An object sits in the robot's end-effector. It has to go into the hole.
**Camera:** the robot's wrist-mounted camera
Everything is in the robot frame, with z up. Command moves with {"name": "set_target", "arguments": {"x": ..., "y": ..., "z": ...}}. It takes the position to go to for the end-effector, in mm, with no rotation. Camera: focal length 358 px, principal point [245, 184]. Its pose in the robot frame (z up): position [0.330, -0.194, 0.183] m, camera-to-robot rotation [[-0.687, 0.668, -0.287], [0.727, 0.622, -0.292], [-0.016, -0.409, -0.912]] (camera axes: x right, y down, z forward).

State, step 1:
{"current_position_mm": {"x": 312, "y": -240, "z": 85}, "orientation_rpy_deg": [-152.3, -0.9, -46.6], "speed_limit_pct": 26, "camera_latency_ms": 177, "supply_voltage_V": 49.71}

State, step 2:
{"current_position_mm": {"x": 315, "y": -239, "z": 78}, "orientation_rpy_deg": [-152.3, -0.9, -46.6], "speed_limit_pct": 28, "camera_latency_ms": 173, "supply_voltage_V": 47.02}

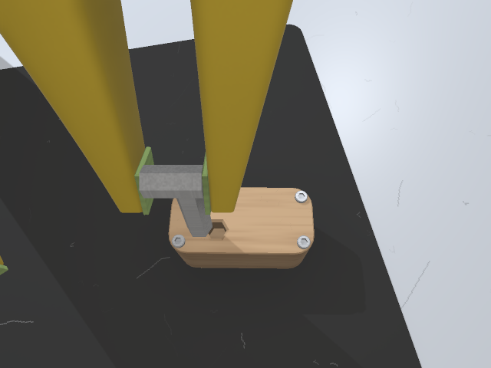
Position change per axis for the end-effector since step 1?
{"x": 3, "y": 1, "z": -7}
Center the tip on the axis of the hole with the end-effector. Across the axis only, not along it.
{"name": "set_target", "arguments": {"x": 306, "y": -245, "z": 78}}
